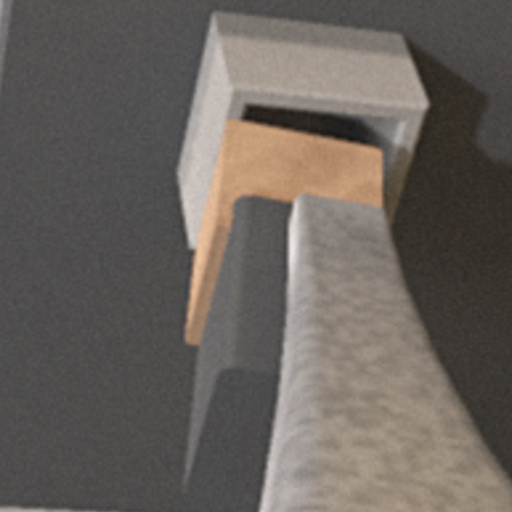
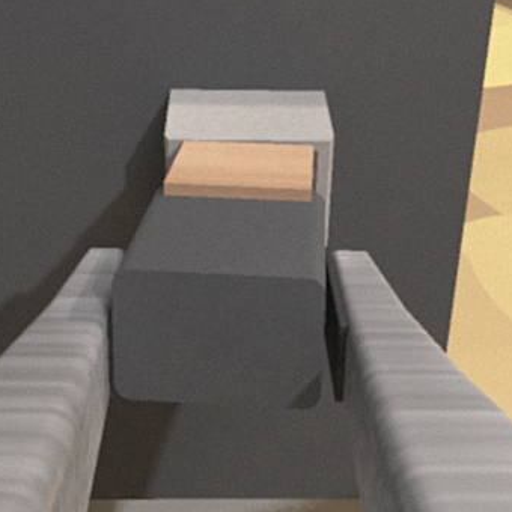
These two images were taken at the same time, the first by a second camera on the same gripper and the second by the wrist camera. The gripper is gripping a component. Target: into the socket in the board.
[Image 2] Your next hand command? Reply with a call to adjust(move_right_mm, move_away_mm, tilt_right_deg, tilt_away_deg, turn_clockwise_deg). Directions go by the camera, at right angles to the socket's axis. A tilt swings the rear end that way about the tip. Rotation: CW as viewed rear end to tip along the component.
adjust(0.0, 2.2, 5, 10, 0)
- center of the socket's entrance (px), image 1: [307, 180]
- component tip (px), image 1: [287, 190]
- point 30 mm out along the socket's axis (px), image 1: [364, 392]
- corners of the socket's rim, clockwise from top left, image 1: [248, 107], [400, 123], [362, 248], [217, 235]
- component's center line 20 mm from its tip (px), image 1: [279, 338]
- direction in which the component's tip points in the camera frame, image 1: [0.05, -0.66, 0.75]
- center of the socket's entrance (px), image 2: [248, 210]
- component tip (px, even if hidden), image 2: [247, 201]
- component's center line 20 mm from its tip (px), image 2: [231, 274]
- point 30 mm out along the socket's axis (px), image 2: [253, 379]
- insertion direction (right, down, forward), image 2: [-0.02, -0.45, 0.89]
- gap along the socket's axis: 1.9 mm
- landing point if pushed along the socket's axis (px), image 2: [247, 193]
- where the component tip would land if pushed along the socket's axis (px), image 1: [284, 178]

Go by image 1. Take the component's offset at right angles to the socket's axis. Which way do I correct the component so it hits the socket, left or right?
right

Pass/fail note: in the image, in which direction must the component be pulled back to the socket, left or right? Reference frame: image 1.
Right
